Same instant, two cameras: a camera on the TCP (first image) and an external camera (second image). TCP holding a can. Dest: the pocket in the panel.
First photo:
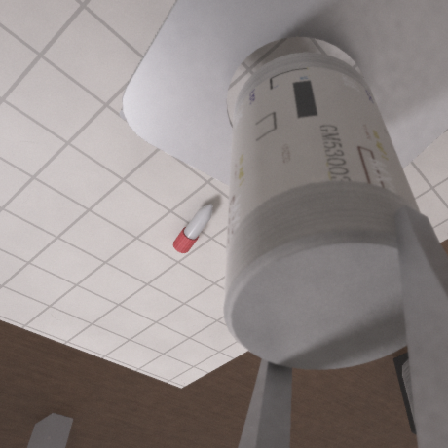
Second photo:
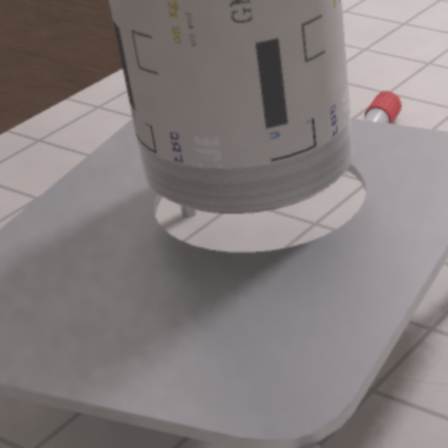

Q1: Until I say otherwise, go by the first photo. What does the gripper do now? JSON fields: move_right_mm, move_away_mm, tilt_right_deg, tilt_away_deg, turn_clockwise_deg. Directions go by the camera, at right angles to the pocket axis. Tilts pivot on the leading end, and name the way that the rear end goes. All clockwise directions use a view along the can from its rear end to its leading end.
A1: {"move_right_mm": -2.0, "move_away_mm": 0.1, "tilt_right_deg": 0, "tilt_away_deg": 0, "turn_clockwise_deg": 0}
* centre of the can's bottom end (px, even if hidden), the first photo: [305, 120]
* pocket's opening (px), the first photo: [298, 108]
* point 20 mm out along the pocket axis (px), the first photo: [302, 133]
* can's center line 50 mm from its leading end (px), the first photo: [318, 198]
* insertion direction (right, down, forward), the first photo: [-0.12, -0.70, 0.71]
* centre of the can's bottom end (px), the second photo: [249, 163]
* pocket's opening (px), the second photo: [260, 194]
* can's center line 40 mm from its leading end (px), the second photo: [231, 28]
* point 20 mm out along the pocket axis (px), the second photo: [252, 132]
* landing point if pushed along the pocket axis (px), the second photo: [254, 196]
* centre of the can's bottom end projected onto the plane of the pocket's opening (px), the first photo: [303, 107]
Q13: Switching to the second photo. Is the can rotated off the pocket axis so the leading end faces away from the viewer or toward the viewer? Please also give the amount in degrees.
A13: 0 degrees
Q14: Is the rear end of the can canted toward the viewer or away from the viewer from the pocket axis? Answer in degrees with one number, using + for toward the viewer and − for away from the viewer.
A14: 0
